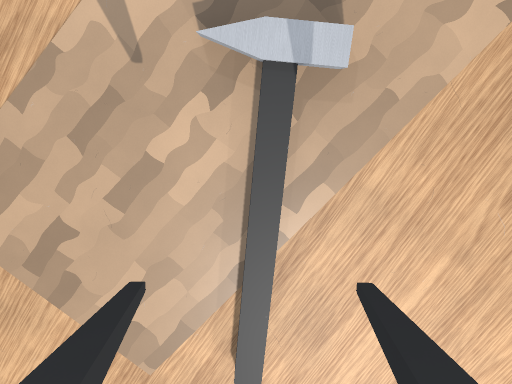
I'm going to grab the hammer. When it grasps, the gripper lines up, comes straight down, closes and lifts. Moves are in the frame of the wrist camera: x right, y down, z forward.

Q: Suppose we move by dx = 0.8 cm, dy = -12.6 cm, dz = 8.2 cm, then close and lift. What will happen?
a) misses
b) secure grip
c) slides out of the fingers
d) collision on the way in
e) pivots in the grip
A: d
